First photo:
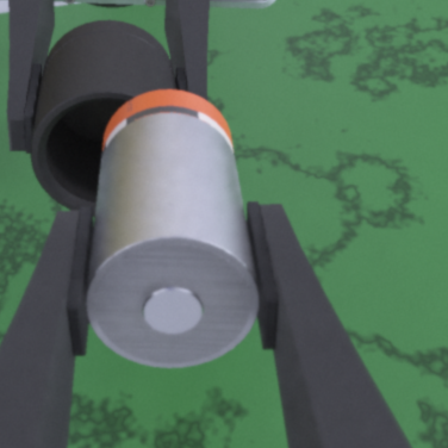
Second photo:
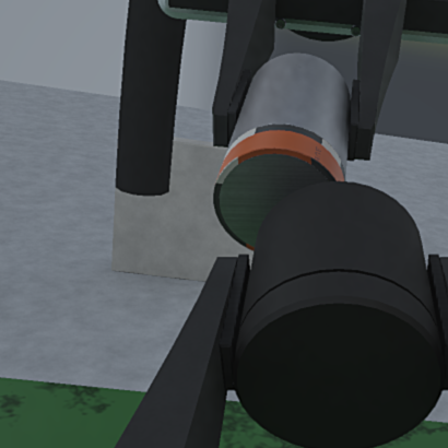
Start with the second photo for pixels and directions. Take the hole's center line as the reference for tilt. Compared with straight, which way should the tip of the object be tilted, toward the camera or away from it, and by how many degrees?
Toward the camera, 3°

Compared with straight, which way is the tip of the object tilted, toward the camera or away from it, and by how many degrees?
Away from the camera, 3°

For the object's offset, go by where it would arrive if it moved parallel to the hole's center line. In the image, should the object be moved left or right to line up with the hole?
Right

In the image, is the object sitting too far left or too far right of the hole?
Left

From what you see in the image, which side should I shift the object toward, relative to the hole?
The right

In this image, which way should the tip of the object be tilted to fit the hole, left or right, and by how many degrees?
Right, 2 degrees

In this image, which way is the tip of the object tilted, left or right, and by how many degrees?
Left, 2 degrees

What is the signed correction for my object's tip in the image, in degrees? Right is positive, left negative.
2°

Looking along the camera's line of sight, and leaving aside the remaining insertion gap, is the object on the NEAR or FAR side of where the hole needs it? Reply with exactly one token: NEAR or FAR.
NEAR

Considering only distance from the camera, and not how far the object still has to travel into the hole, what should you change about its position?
Move it farther from the camera

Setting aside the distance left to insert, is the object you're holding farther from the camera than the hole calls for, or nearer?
Nearer
